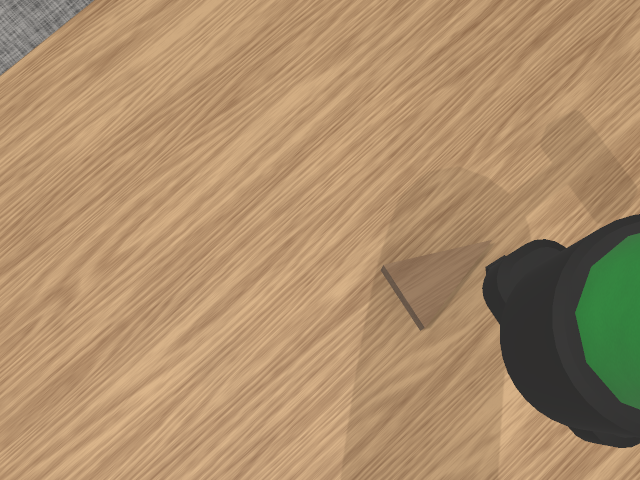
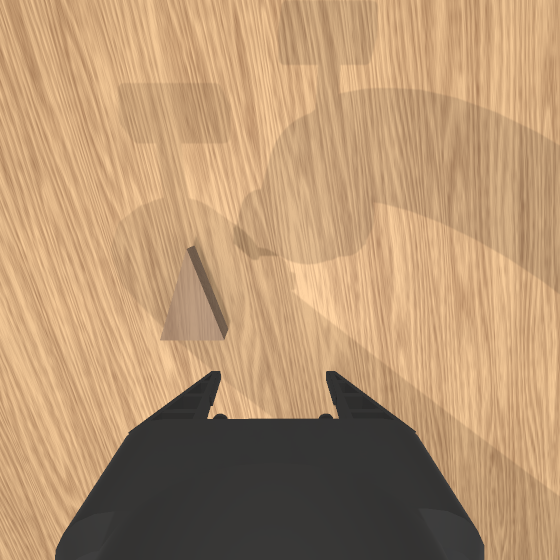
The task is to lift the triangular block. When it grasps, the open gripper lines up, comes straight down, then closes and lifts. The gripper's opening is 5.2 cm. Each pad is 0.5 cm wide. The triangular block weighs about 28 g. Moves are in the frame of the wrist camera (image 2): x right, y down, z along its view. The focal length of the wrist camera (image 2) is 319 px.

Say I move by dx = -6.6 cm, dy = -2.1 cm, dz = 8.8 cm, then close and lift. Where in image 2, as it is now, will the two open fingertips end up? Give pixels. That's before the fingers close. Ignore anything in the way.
[156, 313] and [224, 313]

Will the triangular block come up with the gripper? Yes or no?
No
